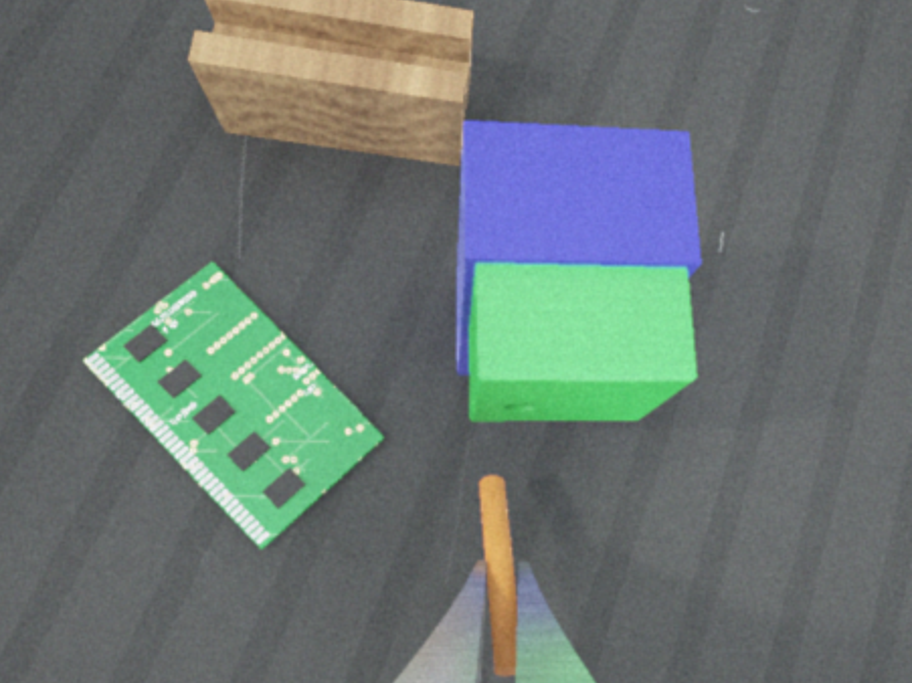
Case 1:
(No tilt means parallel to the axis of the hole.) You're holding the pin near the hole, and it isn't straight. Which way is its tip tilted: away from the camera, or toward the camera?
away
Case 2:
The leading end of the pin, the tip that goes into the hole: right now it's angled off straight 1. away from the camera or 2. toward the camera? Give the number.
1
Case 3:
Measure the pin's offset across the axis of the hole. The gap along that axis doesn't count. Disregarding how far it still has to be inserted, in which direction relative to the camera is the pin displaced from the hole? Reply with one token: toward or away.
away
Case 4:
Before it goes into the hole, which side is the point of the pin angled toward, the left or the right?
It's angled toward the left.
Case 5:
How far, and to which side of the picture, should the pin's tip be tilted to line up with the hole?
4° to the right
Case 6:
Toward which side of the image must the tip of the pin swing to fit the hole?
Right
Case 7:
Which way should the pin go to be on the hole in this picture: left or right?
right
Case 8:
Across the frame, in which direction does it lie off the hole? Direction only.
left
